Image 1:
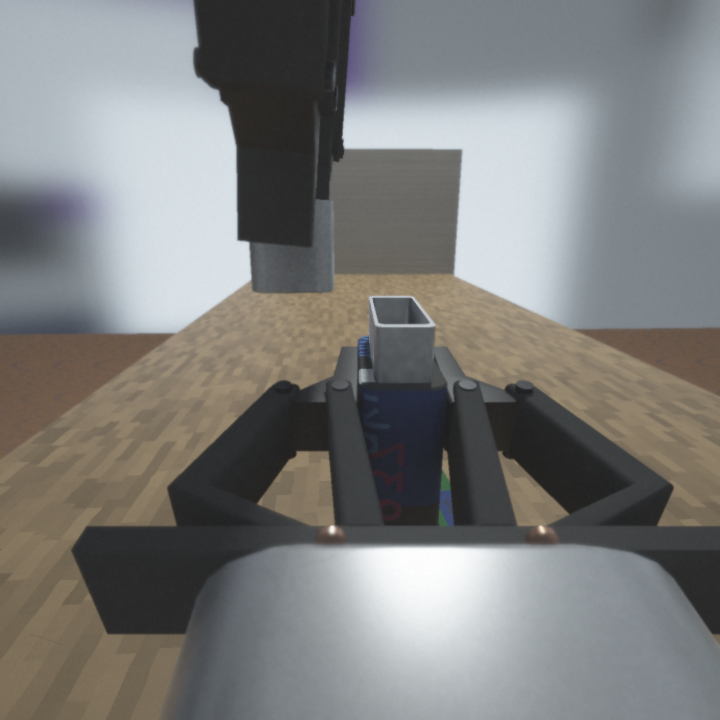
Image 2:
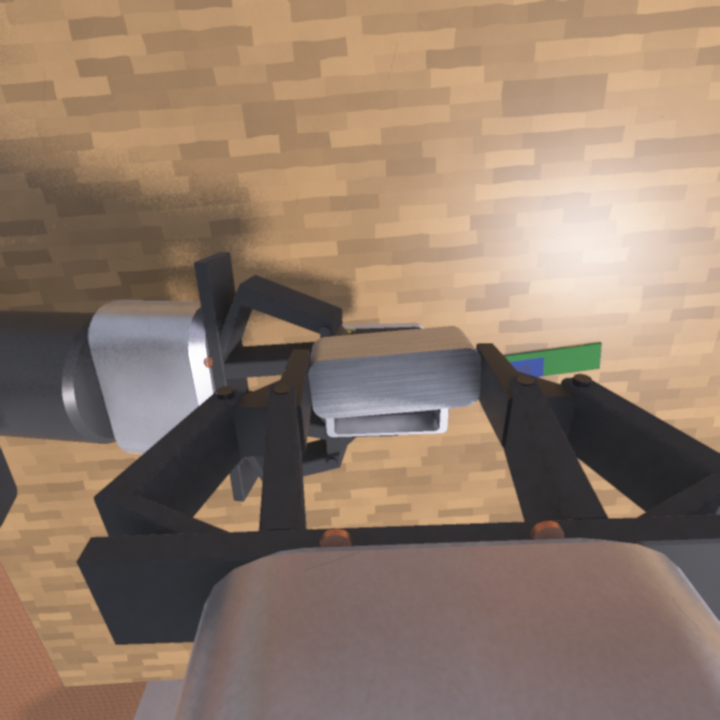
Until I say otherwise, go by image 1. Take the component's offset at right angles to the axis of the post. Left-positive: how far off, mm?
29.4 mm
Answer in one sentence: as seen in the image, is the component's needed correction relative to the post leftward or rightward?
Its needed correction is rightward.
